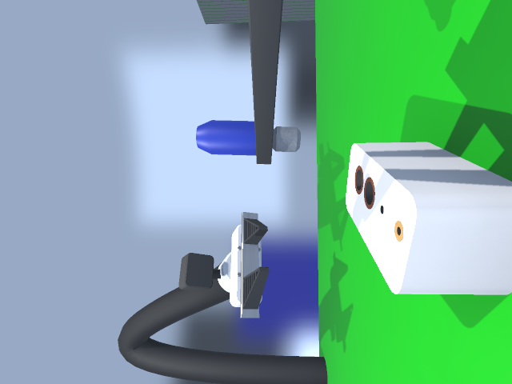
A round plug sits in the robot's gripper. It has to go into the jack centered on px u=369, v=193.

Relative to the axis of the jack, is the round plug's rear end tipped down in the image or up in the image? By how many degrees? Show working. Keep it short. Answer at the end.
Tip at (299, 139)
50 mm back along its center line: (203, 137)
If it were straight, that would be at (203, 141)
The difference has a component of 4.1 px up in the image
At about 1.95 px/mm, that's 4.1 / 1.95 = 2.1 mm
Its rear end leans asin(2.1 / 50) = 2° that way, so its tip points down in the image
Answer: up, 2°
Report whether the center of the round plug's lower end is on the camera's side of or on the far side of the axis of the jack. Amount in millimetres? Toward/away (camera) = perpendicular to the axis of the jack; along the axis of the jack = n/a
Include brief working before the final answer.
Tip at (299, 139), jack at (369, 193)
Gap along the axis ≈ 41.5 mm
Pushed straight in, it lands at (381, 138)
Its miss has a component of 11.4 px towards the camera
Scale that way ≈ 0.67 px/mm
Offset = 11.4 / 0.67 = 17.0 mm
Answer: camera's side, 17.0 mm
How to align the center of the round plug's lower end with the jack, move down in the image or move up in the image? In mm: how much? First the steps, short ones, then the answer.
Tip at (299, 139), jack at (369, 193)
Gap along the axis ≈ 41.5 mm
Pushed straight in, it lands at (381, 138)
Its miss has a component of 54.4 px up in the image
Scale that way ≈ 1.85 px/mm
Offset = 54.4 / 1.85 = 29.4 mm
Answer: down, 29.4 mm
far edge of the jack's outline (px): (365, 192)
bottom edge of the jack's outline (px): (368, 204)
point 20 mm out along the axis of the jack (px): (334, 193)
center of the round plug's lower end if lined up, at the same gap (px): (296, 193)
